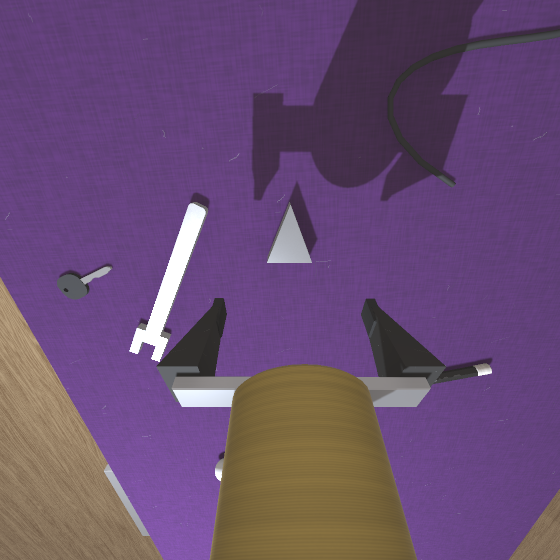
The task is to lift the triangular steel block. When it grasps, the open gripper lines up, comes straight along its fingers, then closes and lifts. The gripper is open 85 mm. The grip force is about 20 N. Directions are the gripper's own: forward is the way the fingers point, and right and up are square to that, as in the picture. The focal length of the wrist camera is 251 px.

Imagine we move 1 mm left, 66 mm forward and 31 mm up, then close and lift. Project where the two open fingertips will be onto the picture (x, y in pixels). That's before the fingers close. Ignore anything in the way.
(233, 212) and (347, 213)

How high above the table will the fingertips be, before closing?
16 mm

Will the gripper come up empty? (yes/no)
no
